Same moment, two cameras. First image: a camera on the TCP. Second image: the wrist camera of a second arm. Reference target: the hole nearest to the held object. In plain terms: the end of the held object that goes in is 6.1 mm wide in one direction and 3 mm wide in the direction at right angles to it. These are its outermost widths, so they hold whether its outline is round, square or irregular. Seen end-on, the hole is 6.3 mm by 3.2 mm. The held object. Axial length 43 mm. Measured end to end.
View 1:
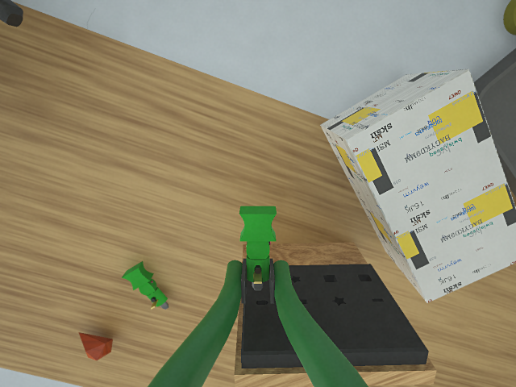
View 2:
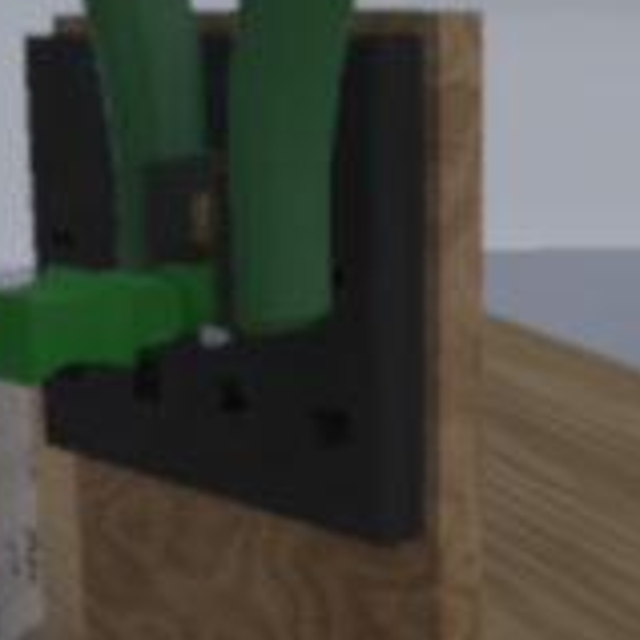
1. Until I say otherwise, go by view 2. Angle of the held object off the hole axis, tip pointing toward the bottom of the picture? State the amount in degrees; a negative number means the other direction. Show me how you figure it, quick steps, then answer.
Tip at [284, 279]
30 mm back along its center line: [86, 315]
If it were straight, that would be at [88, 313]
The difference has a component of 2.1 px toward the bottom of the picture
At about 8.65 px/mm, that's 2.1 / 8.65 = 0.2 mm
Its rear end leans asin(0.2 / 30) = 0° that way
=> 0
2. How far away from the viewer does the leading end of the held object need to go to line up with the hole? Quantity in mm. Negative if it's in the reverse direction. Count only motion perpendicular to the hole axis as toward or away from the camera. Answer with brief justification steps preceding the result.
View 2: tip at [284, 279], hole at [326, 277]
View 1: tip at [258, 289], hole at [261, 302]
Let g be the gap along the axis, d the offset away from view 2's camera, and s the offset downward in view 2
s ≈ -0.7 mm
In view 2 it looks 5.2 mm out along the axis: 0.74 g + 0.67 d = 5.2
In view 1 it looks -1.8 mm across the axis (right is positive): 0.97 d - 0.23 s = -1.8
Solving: g = 8.9 mm, d = -2.0 mm
=> 2.0
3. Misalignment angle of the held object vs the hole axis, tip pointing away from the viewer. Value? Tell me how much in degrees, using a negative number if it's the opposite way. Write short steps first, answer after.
Tip at [284, 279]
30 mm back along its center line: [86, 315]
If it were straight, that would be at [88, 313]
The difference has a component of 2.7 px away from the viewer
At about 4.9 px/mm, that's 2.7 / 4.9 = 0.6 mm
Its rear end leans asin(0.6 / 30) = 1° that way, so its tip points toward the viewer
=> -1
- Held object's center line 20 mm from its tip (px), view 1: [258, 254]
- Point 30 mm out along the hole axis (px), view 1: [261, 251]
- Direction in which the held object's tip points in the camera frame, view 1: [0.00, 0.95, 0.32]
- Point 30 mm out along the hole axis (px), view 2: [140, 309]
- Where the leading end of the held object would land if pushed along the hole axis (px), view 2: [336, 270]
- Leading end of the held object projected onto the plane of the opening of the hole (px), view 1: [258, 304]
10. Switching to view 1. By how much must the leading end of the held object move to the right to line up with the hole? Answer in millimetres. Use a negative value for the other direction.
1.9
